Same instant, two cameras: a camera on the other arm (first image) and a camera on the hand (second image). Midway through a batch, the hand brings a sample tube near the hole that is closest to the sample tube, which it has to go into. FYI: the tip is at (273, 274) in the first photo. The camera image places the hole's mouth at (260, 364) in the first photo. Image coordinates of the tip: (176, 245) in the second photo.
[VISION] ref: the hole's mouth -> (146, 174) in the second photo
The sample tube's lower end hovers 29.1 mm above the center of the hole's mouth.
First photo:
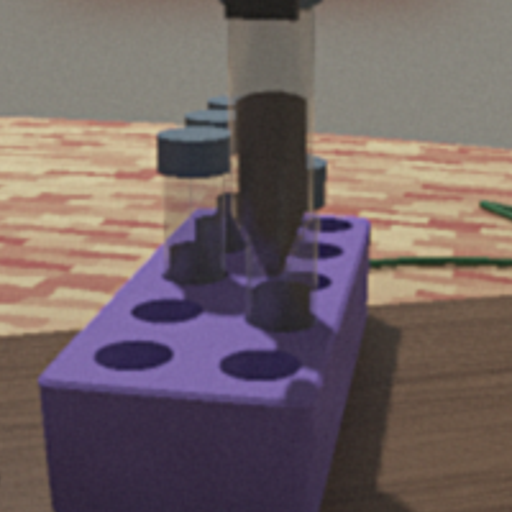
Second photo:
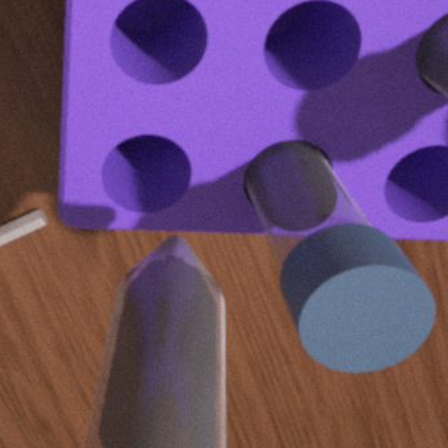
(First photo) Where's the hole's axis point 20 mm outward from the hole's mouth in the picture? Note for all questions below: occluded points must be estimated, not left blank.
(260, 306)
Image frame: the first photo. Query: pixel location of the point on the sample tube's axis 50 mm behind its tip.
(271, 127)
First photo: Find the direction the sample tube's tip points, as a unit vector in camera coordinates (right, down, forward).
[-0.04, 0.84, 0.54]
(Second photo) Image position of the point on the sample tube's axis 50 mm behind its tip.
(159, 405)
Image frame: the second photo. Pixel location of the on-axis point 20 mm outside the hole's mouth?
(153, 213)
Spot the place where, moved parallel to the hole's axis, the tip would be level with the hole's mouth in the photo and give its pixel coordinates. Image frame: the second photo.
(162, 184)
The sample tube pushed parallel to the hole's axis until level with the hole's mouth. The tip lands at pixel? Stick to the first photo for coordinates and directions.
(272, 359)
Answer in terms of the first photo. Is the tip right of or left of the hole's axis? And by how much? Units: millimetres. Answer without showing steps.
right, 4 mm
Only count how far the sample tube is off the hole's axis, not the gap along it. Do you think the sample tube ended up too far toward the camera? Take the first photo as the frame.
No
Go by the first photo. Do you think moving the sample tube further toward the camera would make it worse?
No
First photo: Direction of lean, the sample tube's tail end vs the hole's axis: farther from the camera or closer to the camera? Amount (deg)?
closer, 11 degrees
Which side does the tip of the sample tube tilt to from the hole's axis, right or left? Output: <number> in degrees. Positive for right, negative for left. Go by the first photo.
2
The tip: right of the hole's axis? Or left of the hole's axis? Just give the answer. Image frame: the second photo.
right
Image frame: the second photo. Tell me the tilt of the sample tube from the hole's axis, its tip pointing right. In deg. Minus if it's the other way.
11
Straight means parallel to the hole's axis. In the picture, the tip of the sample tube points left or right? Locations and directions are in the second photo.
right
